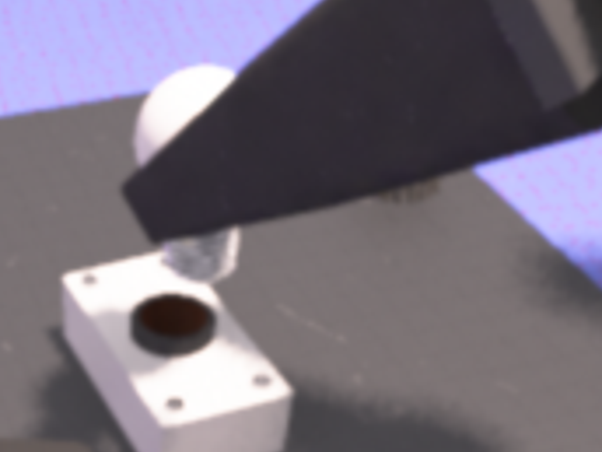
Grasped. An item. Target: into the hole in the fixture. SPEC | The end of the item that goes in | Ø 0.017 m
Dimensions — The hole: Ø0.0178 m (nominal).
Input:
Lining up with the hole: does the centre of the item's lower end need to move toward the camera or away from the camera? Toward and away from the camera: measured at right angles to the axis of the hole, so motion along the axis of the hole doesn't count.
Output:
Away

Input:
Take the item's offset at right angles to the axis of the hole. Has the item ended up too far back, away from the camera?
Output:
No

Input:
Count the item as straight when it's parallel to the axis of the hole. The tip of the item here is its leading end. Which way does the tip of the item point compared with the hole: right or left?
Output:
Right

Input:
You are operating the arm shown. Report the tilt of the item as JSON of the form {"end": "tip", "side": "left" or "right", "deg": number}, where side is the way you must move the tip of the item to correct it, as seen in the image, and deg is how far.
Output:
{"end": "tip", "side": "left", "deg": 3}

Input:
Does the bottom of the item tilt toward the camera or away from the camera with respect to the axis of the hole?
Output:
Away

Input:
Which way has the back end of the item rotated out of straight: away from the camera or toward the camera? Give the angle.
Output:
Toward the camera, 7°
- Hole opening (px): (173, 316)
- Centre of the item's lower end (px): (199, 263)
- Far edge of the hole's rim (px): (175, 295)
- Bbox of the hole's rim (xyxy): [138, 295, 208, 337]
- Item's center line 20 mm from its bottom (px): (201, 196)
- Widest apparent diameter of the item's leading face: 65 px
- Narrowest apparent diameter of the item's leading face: 43 px
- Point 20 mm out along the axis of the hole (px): (178, 249)
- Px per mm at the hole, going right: 4.0
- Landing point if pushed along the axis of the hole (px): (194, 325)
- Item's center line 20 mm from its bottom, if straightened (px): (206, 189)
